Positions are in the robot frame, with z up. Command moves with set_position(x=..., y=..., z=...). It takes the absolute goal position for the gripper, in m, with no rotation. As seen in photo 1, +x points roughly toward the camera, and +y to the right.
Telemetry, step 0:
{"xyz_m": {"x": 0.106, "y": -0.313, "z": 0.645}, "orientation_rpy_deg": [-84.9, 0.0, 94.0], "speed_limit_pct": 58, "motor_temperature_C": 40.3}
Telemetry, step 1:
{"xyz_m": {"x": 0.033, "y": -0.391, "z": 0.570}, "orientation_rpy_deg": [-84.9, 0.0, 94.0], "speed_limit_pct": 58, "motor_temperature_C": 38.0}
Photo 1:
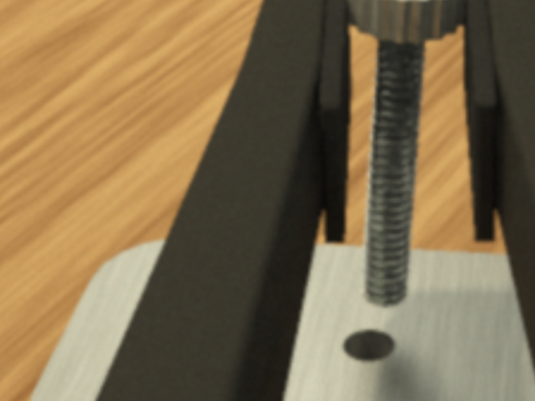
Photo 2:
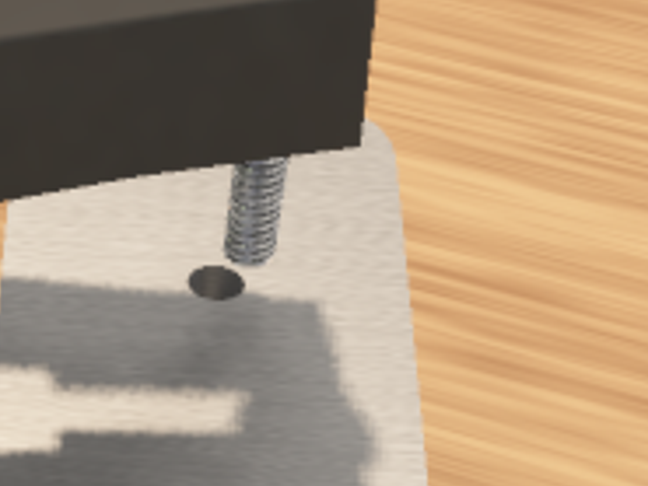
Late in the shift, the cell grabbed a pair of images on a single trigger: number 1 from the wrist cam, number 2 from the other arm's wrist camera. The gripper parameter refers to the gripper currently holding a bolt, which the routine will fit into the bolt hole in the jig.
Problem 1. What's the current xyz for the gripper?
{"x": 0.033, "y": -0.391, "z": 0.570}
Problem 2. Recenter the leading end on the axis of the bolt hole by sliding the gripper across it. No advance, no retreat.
set_position(x=0.036, y=-0.393, z=0.570)
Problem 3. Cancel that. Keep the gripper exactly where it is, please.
set_position(x=0.033, y=-0.391, z=0.570)
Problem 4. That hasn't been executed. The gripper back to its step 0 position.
set_position(x=0.106, y=-0.313, z=0.645)
